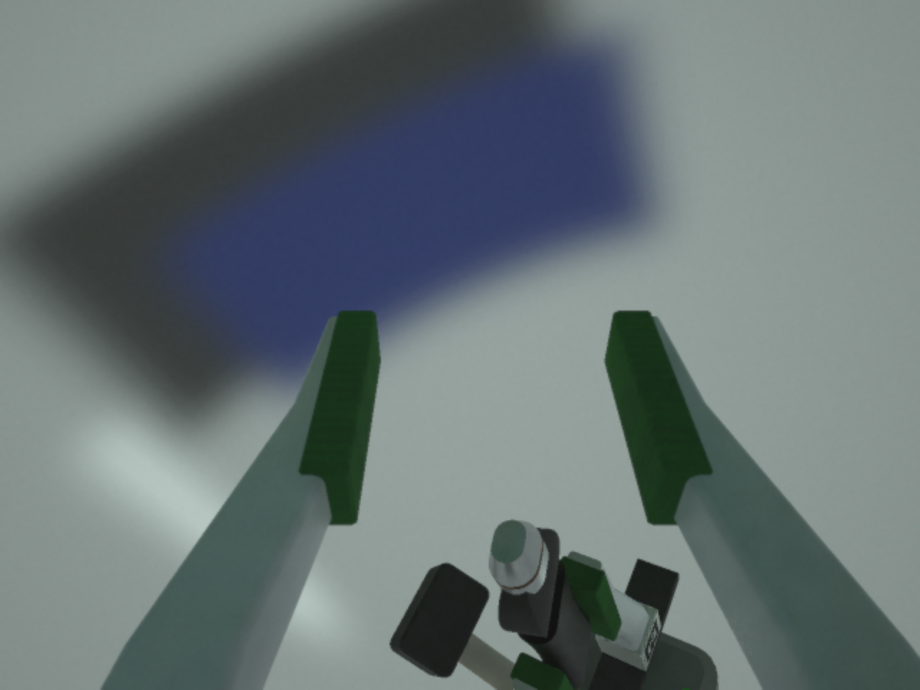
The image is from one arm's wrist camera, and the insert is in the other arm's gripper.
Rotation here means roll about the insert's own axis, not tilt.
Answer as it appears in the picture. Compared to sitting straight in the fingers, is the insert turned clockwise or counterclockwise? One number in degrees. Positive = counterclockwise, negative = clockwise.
15

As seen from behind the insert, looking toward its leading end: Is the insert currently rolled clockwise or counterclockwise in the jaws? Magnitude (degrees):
Clockwise, 15°

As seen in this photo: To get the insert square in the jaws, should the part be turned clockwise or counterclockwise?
Clockwise
